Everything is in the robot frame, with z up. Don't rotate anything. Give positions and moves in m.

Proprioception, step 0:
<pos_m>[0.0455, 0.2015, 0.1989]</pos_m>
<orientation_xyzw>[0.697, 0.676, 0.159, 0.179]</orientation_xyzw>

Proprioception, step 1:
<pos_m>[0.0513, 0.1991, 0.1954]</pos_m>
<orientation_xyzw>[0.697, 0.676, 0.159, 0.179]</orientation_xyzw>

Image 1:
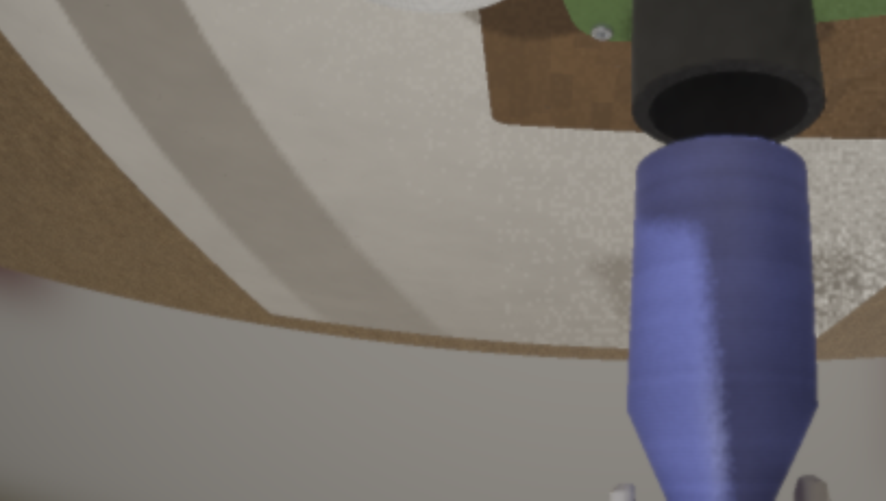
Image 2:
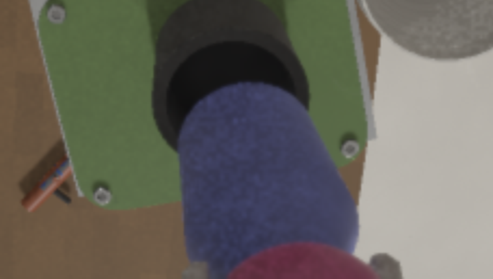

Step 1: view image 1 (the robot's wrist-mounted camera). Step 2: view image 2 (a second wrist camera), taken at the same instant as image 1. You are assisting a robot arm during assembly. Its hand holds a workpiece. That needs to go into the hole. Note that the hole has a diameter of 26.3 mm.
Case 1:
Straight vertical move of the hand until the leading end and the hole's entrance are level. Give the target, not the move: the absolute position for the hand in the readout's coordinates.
[0.0513, 0.1991, 0.1830]
